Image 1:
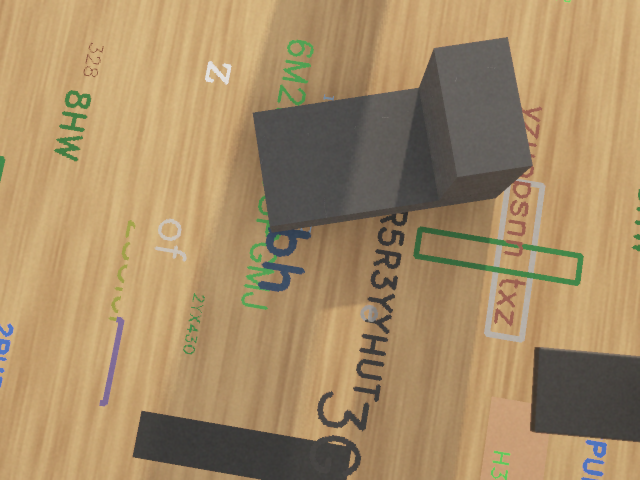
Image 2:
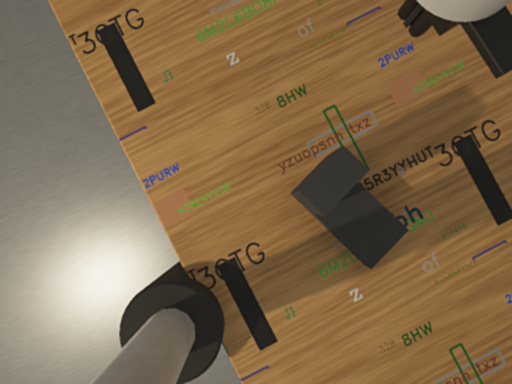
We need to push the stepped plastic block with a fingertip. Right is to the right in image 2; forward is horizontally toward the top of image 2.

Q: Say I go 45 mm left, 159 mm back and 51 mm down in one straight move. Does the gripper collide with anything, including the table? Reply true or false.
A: true
